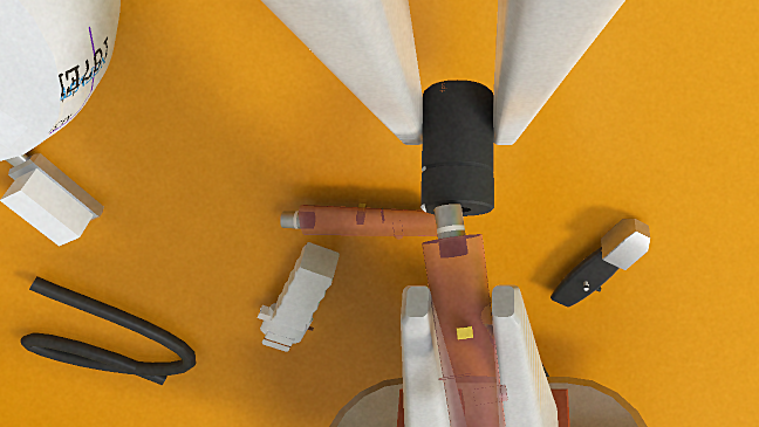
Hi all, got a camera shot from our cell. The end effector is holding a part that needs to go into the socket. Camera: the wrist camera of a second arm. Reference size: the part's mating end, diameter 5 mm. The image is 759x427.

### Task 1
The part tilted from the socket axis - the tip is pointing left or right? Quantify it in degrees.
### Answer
Left, 8°

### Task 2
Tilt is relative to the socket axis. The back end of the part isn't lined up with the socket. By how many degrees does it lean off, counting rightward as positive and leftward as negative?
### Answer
+8°

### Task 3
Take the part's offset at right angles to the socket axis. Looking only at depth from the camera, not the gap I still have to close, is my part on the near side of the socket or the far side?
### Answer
It's on the near side.

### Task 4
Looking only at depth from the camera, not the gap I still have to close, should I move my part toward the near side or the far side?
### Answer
Toward the far side.
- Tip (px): (447, 206)
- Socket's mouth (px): (457, 209)
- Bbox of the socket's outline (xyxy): [443, 207, 471, 212]
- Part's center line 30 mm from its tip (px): (471, 376)
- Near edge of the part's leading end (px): (447, 204)
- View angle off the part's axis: 81°
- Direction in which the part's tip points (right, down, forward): [-0.14, -0.97, 0.22]

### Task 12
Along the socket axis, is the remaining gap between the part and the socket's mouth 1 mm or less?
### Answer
Yes
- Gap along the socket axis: 0.08 cm
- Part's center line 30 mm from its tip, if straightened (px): (445, 378)
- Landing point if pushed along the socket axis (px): (447, 202)
